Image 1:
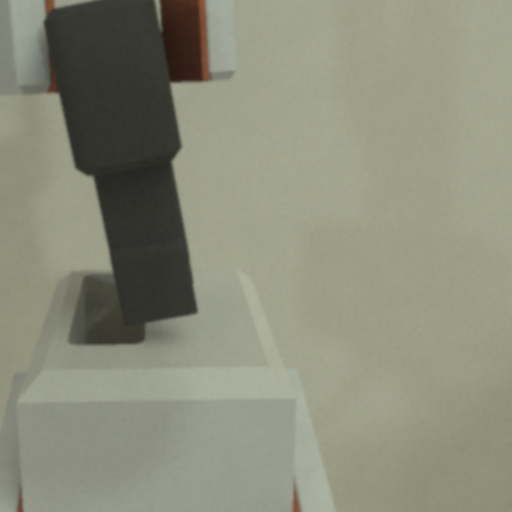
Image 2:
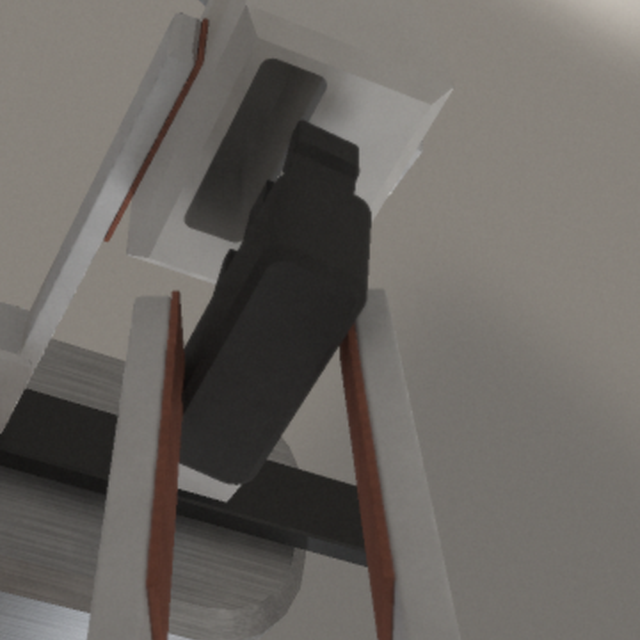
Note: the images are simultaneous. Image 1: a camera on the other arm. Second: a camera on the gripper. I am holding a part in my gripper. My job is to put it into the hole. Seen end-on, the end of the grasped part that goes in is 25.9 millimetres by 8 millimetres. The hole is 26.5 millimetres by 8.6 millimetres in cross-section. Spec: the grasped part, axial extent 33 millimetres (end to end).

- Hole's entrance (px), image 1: (110, 305)
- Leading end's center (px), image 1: (160, 286)
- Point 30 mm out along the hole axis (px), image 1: (103, 58)
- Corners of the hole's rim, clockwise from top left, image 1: (84, 274), (146, 273), (145, 344), (66, 345)
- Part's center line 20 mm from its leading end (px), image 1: (127, 121)
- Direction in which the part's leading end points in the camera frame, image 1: [0.19, 0.95, 0.26]
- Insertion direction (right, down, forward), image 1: [0.02, 0.96, 0.26]
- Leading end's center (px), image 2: (288, 206)
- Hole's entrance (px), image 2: (252, 154)
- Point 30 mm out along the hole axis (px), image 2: (263, 312)
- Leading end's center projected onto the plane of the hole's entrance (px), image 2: (286, 191)
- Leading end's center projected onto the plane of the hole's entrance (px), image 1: (160, 313)
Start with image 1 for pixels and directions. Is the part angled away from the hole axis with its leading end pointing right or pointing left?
Right
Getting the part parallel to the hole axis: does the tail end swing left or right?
Right
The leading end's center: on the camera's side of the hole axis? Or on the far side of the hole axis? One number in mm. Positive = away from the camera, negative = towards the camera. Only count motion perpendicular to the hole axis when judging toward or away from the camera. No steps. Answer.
-3.5
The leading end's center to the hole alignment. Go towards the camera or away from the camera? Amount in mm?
3.5 mm away
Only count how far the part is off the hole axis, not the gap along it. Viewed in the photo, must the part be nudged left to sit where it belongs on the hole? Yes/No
Yes
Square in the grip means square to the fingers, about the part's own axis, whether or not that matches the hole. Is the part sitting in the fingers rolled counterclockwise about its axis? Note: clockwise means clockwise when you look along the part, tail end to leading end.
No
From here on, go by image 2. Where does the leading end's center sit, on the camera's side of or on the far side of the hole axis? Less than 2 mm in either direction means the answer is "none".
Far side
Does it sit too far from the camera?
Yes.
